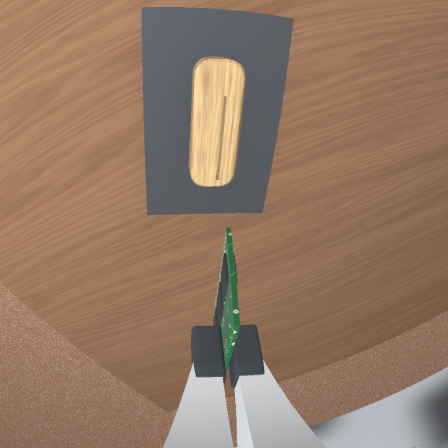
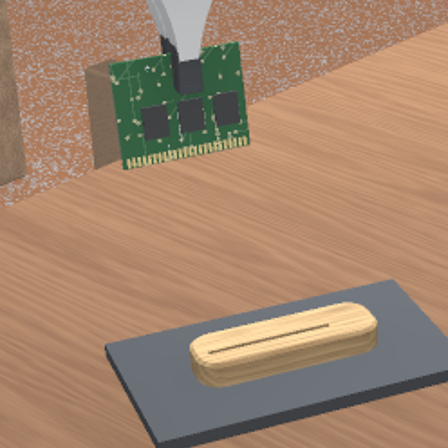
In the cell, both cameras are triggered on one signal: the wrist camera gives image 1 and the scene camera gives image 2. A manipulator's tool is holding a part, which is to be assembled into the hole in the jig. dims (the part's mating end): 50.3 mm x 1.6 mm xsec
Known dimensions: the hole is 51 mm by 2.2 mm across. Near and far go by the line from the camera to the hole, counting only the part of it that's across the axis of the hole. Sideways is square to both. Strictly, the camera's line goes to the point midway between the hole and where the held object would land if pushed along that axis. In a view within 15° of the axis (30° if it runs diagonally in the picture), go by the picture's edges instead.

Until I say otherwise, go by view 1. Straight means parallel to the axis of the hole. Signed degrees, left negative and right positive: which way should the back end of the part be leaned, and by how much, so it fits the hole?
+7°
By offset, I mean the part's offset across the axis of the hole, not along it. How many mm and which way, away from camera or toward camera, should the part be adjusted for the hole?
17.7 mm toward the camera.
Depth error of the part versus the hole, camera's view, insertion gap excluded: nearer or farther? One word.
farther
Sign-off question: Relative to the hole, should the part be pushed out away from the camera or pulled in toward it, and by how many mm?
In toward the camera, 17.7 mm
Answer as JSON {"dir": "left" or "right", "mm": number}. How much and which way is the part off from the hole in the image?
{"dir": "left", "mm": 20.7}
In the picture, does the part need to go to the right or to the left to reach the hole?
It needs to go to the right.
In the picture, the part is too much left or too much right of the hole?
Too much left
